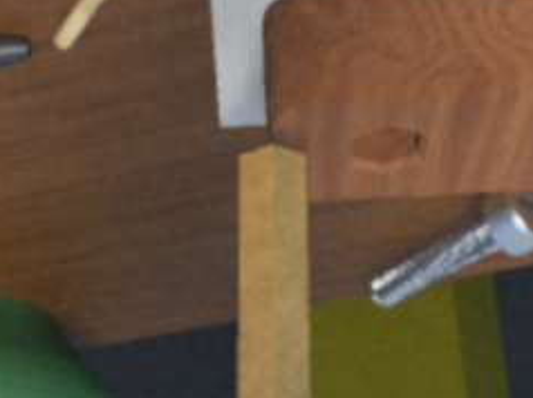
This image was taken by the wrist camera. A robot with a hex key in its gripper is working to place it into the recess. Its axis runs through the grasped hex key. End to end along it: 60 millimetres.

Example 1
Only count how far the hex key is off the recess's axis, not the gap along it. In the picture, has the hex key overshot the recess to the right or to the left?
It has overshot to the left.

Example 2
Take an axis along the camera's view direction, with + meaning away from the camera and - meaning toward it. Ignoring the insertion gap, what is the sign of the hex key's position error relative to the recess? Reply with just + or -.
-

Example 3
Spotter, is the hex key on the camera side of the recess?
Yes

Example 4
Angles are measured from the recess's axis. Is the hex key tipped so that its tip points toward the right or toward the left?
Its tip points toward the right.

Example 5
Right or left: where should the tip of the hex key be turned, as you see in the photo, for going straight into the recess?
left
